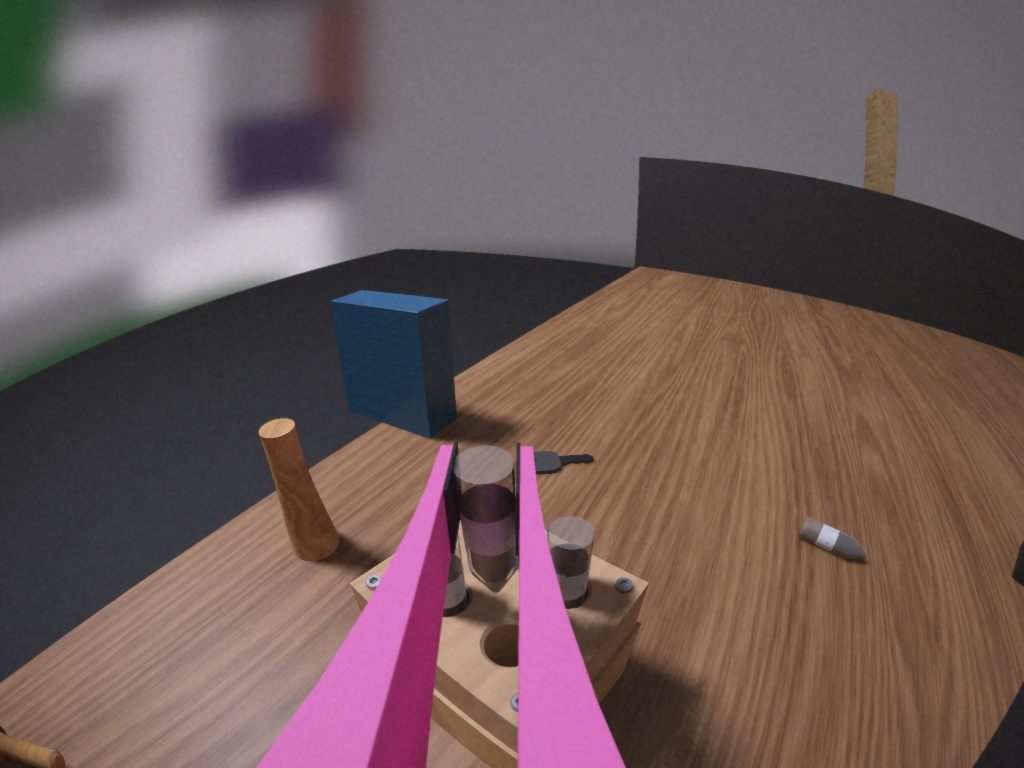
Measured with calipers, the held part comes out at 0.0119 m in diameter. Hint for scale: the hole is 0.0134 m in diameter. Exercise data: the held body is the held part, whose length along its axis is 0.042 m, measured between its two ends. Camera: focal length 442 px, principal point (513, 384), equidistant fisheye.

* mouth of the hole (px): (510, 643)
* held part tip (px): (496, 588)
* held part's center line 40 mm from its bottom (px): (483, 470)
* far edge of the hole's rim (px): (508, 622)
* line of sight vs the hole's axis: 31 degrees
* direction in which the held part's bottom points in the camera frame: [0.03, 0.88, 0.48]
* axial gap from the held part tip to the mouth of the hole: 9.5 mm
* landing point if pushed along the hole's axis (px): (497, 609)
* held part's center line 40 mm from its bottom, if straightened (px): (489, 463)
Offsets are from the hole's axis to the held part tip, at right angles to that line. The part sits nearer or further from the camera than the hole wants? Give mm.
Further, 11.3 mm.
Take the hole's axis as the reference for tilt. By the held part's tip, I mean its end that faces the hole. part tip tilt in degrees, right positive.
2
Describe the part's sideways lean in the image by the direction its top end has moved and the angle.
Left, 2°
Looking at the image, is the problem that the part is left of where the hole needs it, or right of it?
It's left of it.
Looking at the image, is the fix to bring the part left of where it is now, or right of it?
The fix is to bring it right.
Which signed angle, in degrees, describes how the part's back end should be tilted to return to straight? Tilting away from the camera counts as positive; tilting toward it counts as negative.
+3°
